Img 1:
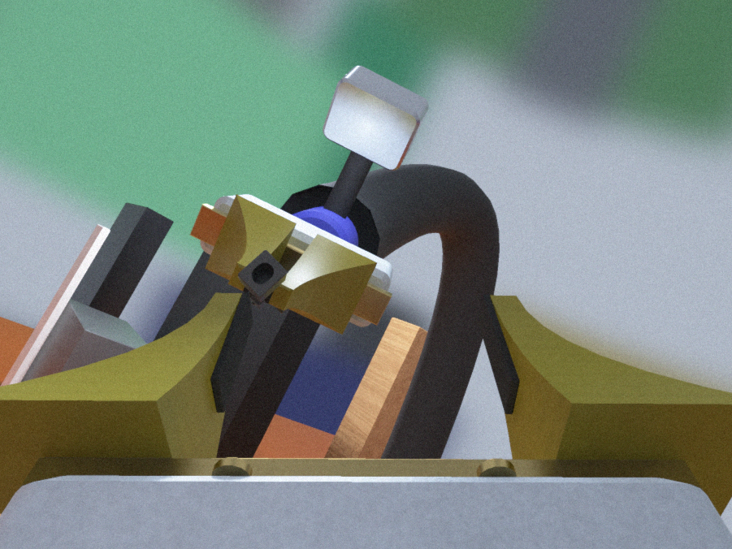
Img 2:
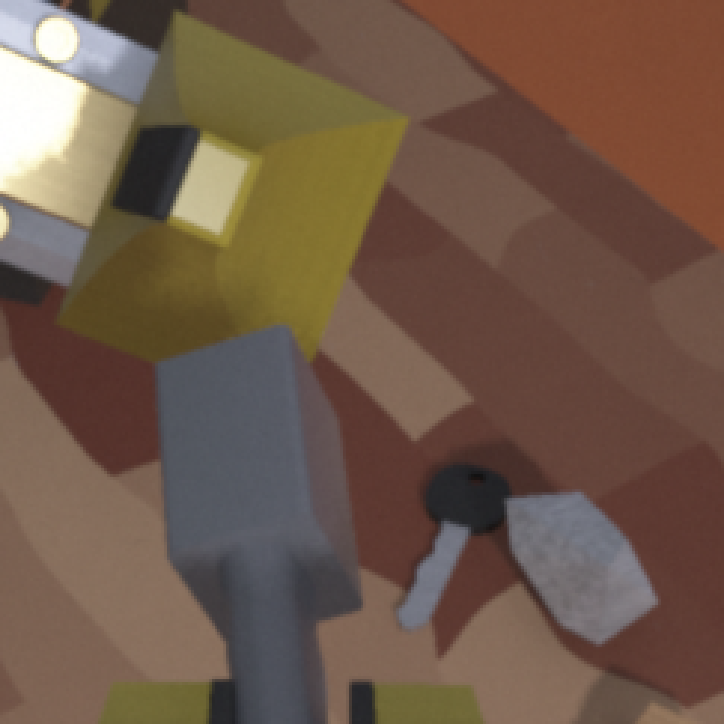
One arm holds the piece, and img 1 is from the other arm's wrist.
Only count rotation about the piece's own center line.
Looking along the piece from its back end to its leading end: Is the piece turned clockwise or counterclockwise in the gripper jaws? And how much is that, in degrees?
counterclockwise, 20°
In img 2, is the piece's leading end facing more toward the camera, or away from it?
away
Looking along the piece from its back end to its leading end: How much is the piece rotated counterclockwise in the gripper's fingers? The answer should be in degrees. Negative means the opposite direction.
+20
